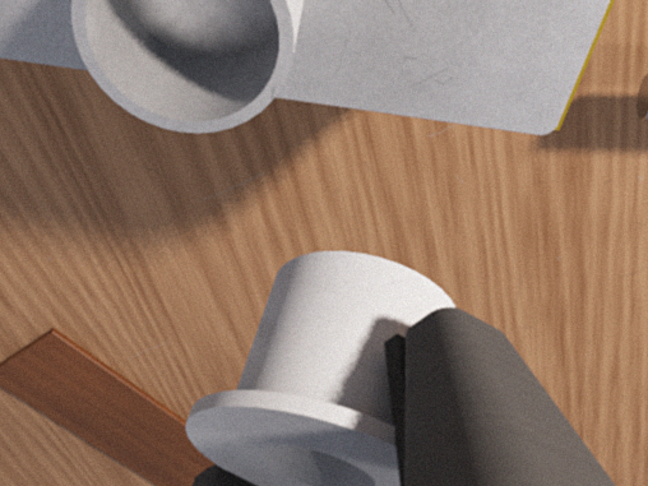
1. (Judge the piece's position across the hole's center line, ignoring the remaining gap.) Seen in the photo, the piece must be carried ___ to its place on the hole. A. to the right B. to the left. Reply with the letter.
B
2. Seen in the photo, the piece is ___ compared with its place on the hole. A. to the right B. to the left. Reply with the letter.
A
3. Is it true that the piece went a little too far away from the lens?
Yes
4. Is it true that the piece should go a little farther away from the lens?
No
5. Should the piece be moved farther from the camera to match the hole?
No
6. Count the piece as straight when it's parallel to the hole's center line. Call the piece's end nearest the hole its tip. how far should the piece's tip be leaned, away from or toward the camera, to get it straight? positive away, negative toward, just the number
+16°
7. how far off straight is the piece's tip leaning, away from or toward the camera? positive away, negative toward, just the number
-16°
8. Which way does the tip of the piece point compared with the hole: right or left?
Right
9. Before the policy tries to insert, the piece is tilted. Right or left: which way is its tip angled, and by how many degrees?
Right, 8 degrees
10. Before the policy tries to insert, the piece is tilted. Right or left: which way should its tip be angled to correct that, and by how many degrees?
Left, 8 degrees
